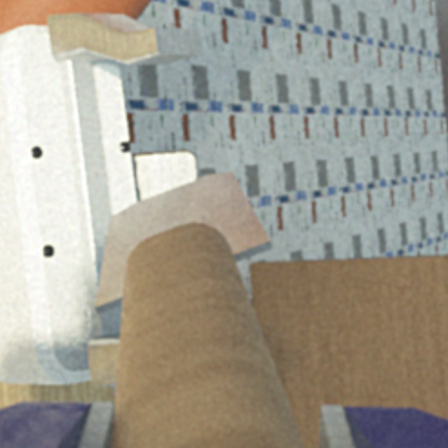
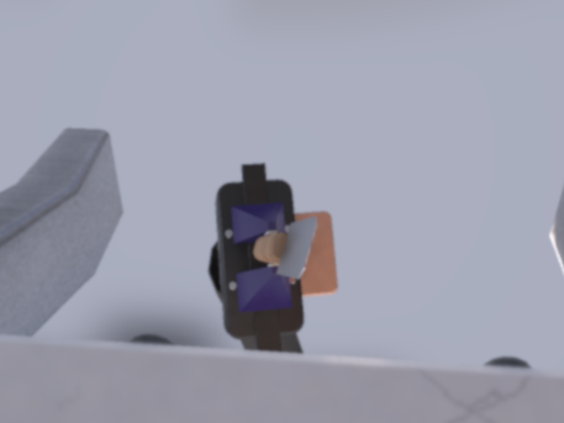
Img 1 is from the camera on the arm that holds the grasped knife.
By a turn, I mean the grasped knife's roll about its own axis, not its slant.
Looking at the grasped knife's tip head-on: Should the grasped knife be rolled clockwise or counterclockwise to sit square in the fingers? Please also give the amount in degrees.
21.0° counterclockwise
